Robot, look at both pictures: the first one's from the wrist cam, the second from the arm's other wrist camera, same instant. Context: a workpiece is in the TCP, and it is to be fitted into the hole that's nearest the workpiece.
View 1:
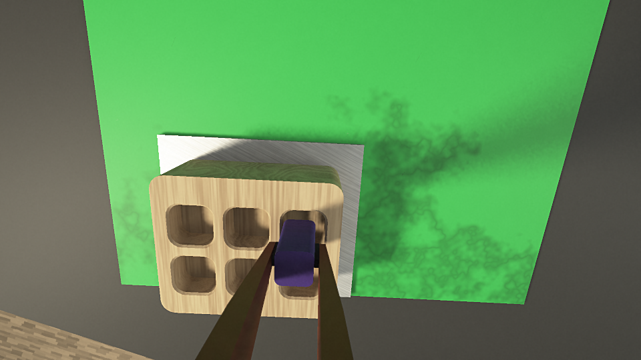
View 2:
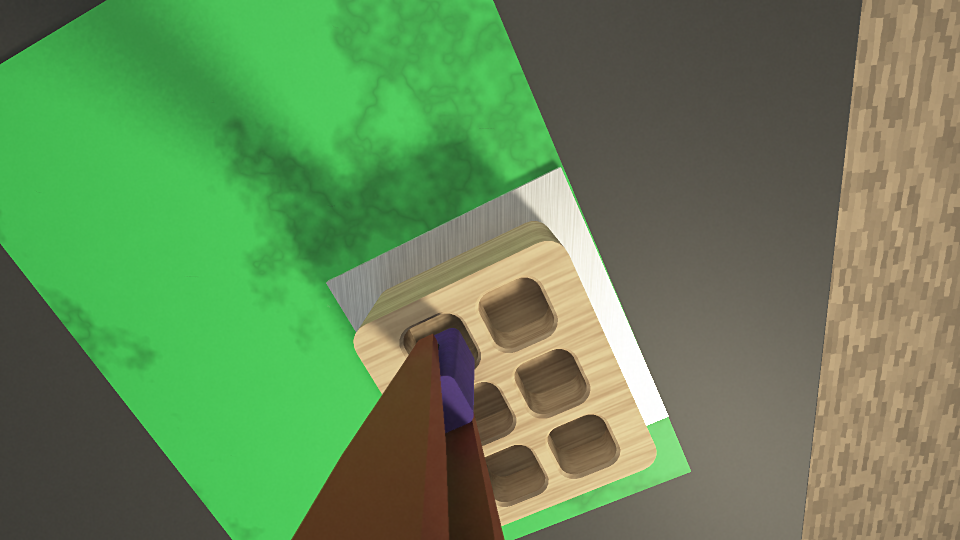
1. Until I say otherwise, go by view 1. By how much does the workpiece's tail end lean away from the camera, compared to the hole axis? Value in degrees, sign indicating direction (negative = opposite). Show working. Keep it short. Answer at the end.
If it were straight, the workpiece would be seen about 26° from end-on
It's seen about 26° from end-on
Its tail end leans 26 - 26 = 0°
Answer: 0

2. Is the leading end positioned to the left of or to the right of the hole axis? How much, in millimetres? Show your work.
Leading end at [299, 234], hole at [303, 231]
Gap along the axis ≈ 1.1 mm
Pushed straight in, it lands at [299, 233]
Its miss has a component of 3.7 px to the left
Scale that way ≈ 1.75 px/mm
Offset = 3.7 / 1.75 = 2.1 mm
Answer: 2.1 mm left

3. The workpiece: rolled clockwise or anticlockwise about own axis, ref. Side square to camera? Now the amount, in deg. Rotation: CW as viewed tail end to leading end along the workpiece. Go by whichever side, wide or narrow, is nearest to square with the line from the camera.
6° anticlockwise

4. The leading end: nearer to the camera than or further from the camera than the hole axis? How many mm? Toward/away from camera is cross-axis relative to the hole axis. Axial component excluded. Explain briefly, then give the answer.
View 1: leading end at [299, 234], hole at [303, 231]
View 2: leading end at [445, 354], hole at [440, 349]
Let g be the gap along the axis, d the offset away from view 1's camera, and s the offset to the right in view 1
s ≈ -2.1 mm
In view 1 it looks 1.8 mm out along the axis: 0.43 g + 0.9 d + 0.01 s = 1.8
In view 2 it looks 1.4 mm out along the axis: 0.44 g - 0.48 d - 0.76 s = 1.4
Solving: g = 1.2 mm, d = 1.5 mm
Answer: 1.5 mm further
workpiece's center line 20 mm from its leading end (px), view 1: [296, 251]
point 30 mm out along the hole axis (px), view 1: [300, 258]
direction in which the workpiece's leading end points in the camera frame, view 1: [0.00, -0.27, 0.96]
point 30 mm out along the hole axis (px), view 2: [432, 390]
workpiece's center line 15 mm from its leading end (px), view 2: [442, 373]
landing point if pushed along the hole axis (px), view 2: [446, 353]
